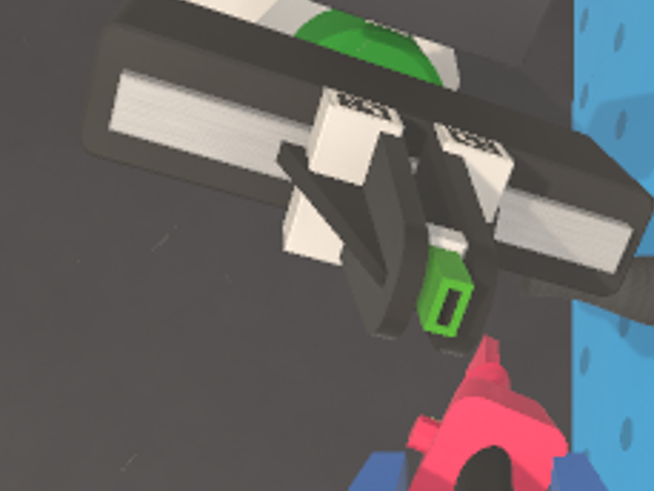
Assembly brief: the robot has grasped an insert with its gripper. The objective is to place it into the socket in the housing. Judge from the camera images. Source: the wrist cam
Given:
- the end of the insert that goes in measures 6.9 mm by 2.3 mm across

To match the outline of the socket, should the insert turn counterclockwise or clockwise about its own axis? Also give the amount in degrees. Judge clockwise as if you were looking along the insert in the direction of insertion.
5° counterclockwise
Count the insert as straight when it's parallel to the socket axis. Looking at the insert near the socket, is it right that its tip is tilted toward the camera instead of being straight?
No
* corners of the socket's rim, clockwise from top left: (448, 287), (462, 291), (448, 327), (435, 324)
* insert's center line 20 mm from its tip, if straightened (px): (510, 421)
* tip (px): (482, 355)
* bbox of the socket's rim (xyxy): [435, 287, 462, 327]
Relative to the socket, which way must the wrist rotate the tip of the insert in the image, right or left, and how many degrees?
Left, 9 degrees
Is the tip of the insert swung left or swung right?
It's swung right.
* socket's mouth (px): (448, 307)
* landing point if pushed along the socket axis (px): (459, 302)
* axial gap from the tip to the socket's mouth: 20.1 mm
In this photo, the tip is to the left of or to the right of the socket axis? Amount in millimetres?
2.1 mm right
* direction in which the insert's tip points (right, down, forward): [-0.02, -0.37, 0.93]
